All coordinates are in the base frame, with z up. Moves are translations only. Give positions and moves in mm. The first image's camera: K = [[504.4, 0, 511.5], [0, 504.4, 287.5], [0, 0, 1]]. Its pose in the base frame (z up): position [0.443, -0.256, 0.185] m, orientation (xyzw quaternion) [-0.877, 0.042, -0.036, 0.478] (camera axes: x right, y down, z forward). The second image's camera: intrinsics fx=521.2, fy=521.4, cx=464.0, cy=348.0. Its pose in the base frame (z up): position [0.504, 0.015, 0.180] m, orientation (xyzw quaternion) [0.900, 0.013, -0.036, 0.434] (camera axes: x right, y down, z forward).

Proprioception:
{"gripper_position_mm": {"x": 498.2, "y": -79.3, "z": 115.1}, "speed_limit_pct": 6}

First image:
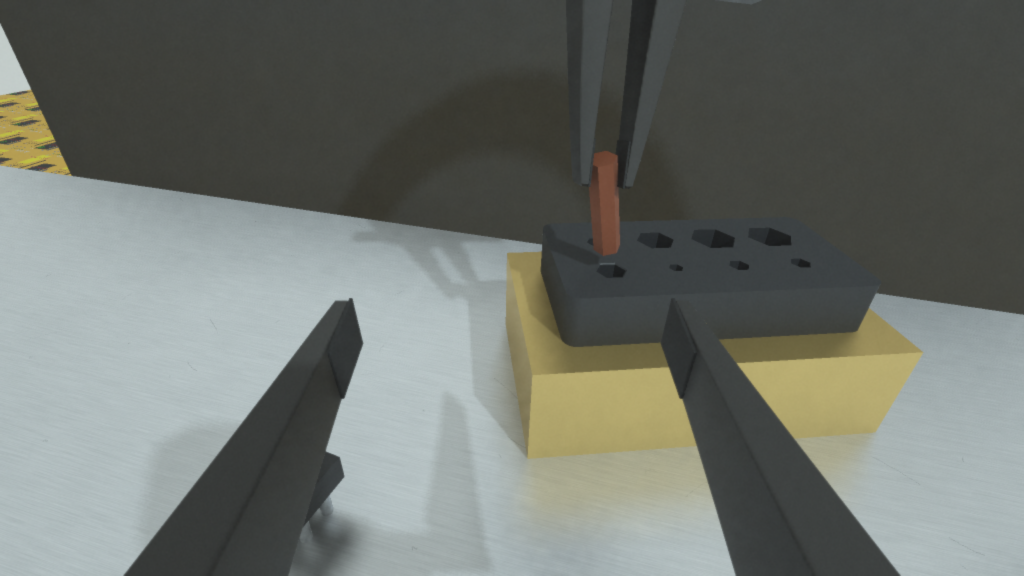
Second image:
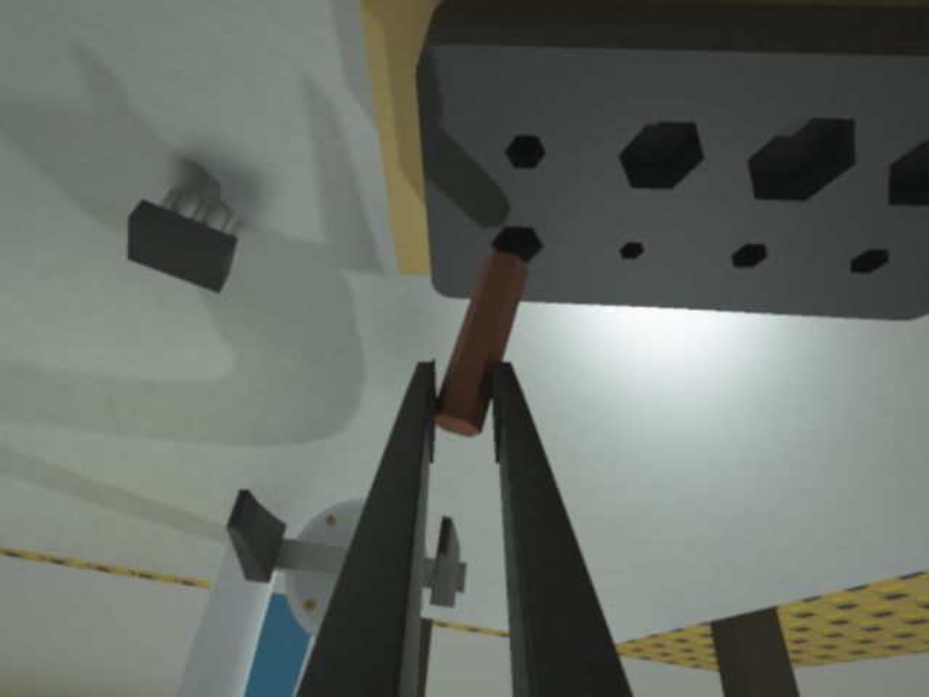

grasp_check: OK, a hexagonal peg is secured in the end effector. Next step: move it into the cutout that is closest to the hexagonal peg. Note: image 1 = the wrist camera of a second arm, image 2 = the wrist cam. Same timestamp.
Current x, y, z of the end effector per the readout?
{"x": 498.2, "y": -79.3, "z": 115.1}

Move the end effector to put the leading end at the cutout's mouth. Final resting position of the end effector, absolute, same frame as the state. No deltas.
{"x": 500.8, "y": -81.4, "z": 104.9}

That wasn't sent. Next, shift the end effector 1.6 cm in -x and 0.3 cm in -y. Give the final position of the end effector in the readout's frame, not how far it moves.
{"x": 482.2, "y": -82.3, "z": 115.1}
